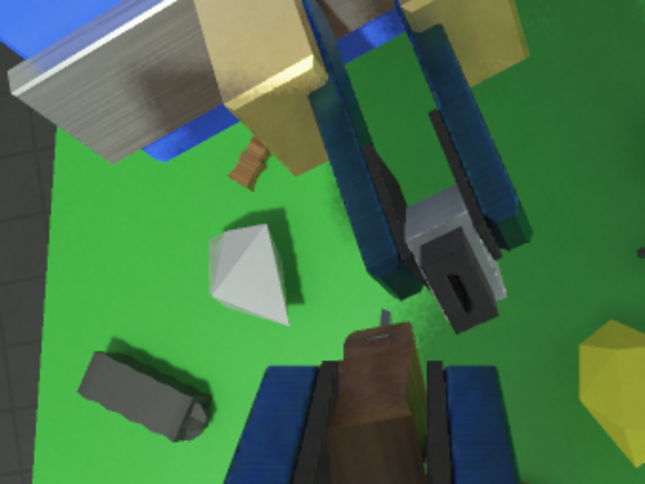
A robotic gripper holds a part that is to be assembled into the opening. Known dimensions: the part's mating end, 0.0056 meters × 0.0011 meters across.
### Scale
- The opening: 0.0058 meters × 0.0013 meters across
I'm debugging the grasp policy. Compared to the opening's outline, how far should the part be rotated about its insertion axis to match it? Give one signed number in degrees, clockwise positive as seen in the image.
-15°
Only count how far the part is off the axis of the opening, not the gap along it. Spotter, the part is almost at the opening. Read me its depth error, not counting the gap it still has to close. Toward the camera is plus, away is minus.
-4.0 mm
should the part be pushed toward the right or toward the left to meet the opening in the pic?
toward the right
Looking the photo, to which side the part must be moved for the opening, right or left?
Right
